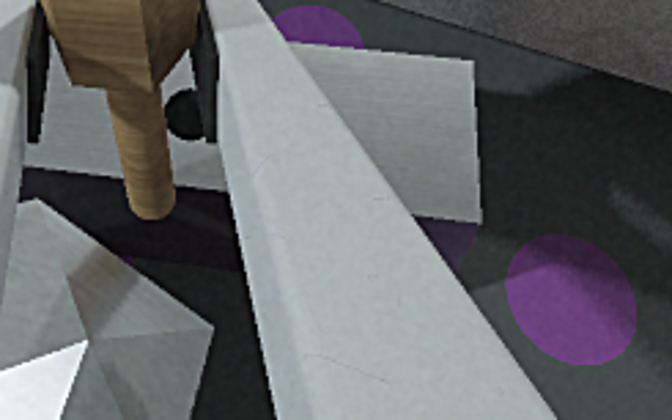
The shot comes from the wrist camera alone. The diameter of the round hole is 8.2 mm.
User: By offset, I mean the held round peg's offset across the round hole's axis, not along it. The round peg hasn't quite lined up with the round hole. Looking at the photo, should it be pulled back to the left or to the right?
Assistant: It should be pulled back to the right.
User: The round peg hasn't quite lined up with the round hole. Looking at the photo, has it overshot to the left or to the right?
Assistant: It has overshot to the left.
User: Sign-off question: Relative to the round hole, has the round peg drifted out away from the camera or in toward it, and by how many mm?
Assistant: In toward the camera, 12 mm
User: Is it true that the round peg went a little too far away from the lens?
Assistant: No
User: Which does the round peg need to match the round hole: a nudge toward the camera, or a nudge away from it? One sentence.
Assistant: It needs a nudge away from the camera.
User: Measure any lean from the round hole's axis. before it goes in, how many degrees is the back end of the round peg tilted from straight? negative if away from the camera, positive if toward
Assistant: -2°
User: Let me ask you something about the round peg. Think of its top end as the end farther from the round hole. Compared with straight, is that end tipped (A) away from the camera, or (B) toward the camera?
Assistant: A
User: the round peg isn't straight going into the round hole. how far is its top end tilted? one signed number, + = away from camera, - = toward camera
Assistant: +2°
